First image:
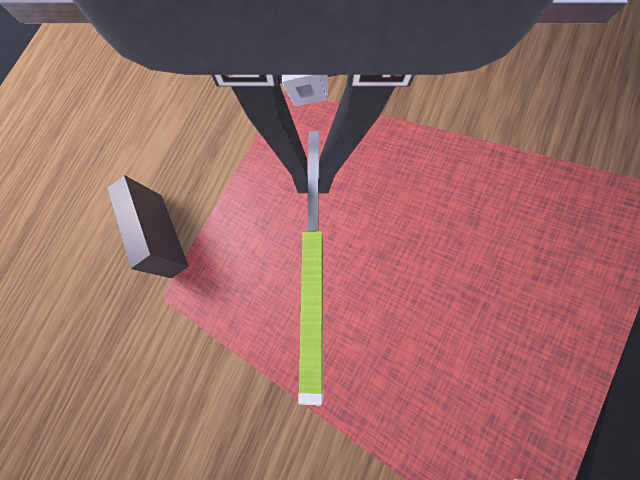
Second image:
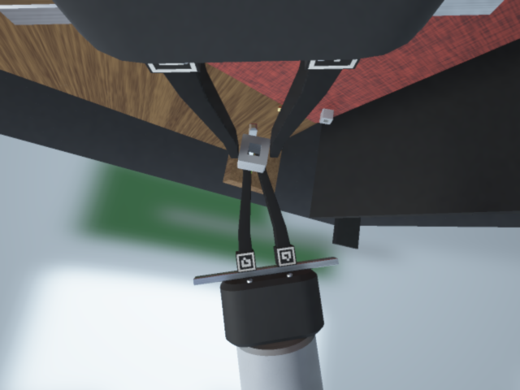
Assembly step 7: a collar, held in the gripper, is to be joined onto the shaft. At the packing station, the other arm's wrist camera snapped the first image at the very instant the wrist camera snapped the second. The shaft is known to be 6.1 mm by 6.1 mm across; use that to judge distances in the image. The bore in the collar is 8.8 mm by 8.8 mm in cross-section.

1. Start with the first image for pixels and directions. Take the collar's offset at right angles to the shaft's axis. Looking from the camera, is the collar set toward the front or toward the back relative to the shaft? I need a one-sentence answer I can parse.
It is set toward the front.

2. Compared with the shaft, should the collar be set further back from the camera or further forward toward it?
Further back

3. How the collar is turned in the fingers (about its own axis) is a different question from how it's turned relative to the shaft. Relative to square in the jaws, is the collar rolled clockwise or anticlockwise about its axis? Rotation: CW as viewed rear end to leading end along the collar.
Clockwise

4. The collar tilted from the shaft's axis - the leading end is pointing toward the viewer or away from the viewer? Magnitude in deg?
Away, 0.6 degrees

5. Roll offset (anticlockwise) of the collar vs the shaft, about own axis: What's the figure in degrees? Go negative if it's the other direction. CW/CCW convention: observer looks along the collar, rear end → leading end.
-10.9

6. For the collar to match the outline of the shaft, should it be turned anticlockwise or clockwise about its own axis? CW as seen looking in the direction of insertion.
Anticlockwise

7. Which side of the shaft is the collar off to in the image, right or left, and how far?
Left, 5.5 mm
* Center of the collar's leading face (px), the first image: (305, 91)
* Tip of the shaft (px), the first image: (314, 132)
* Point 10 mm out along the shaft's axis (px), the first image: (314, 119)
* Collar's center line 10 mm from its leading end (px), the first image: (306, 76)
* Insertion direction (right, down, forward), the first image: [-0.01, 0.95, -0.30]
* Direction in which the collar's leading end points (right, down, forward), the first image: [-0.02, 0.96, -0.29]
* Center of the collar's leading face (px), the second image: (252, 158)
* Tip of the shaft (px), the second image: (253, 126)
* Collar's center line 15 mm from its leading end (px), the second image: (254, 151)
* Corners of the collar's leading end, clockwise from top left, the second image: (242, 143), (267, 148), (263, 173), (237, 168)
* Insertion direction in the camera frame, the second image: [-0.07, 0.21, 0.98]
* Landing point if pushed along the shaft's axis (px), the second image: (252, 160)
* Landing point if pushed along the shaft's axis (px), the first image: (305, 99)
